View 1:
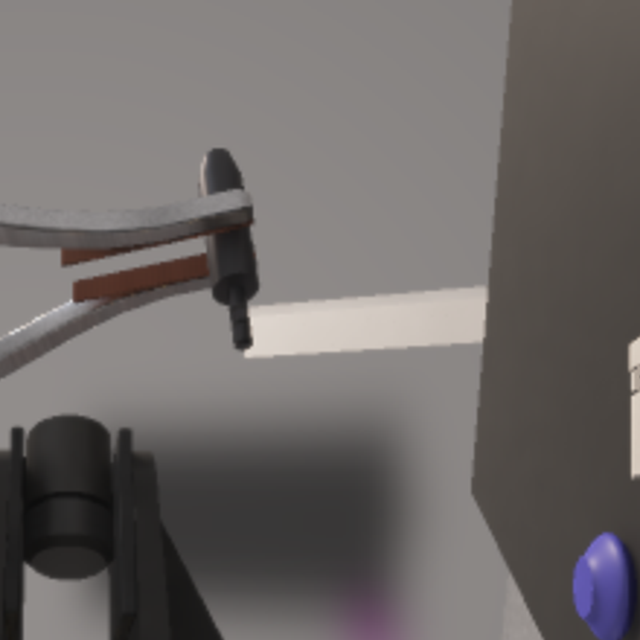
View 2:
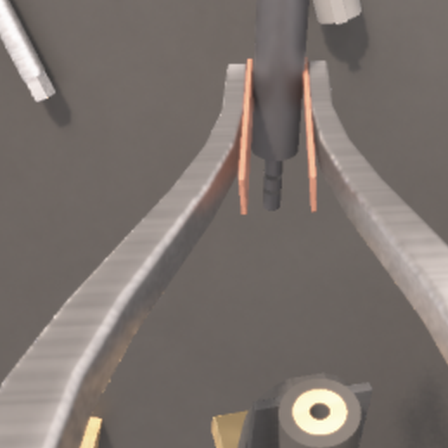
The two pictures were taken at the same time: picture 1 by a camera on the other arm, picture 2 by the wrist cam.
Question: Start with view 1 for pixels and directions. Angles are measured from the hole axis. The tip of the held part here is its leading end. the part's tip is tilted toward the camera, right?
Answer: no
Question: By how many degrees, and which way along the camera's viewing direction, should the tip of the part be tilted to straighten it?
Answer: 4° toward the camera
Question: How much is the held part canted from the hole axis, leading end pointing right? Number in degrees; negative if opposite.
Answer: 0
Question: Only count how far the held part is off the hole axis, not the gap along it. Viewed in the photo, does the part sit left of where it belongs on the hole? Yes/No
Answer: No
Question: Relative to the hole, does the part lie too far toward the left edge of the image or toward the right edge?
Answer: It lies too far toward the right edge.
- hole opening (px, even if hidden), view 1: (68, 441)
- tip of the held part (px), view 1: (243, 347)
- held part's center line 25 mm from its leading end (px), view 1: (229, 247)
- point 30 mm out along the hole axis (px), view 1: (68, 315)
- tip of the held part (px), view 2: (271, 207)
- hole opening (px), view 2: (319, 411)
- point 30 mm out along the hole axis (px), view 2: (321, 284)
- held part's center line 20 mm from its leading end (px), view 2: (276, 120)
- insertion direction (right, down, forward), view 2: [0.00, 0.86, 0.51]
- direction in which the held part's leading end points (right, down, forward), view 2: [-0.07, 0.86, 0.50]
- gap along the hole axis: 21.5 mm
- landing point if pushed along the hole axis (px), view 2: (273, 288)
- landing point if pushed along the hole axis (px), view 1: (258, 440)
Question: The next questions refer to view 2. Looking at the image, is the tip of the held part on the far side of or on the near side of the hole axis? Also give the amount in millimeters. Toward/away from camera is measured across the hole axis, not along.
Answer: far side, 31.3 mm
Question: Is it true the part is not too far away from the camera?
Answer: No
